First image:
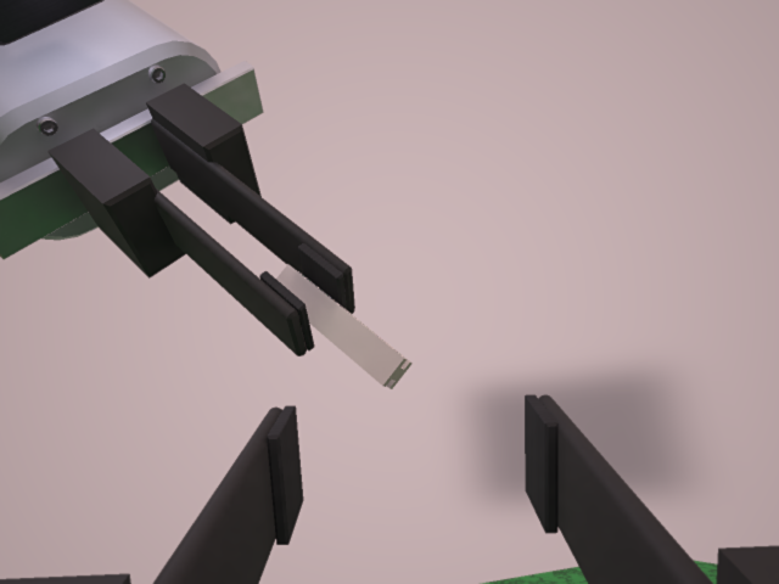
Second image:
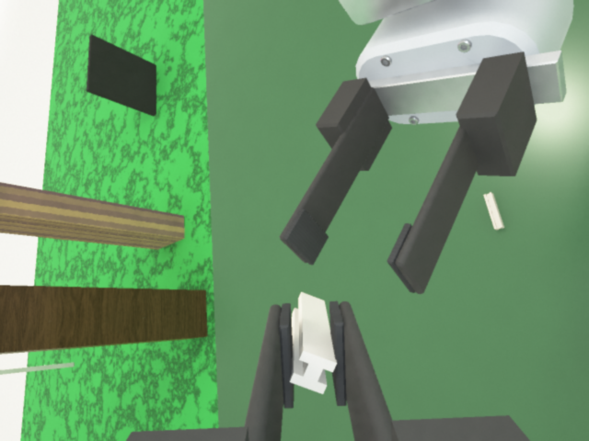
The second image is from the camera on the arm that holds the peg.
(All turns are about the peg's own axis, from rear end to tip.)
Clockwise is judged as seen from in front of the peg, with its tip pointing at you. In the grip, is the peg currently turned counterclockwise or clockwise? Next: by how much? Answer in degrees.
25° counterclockwise
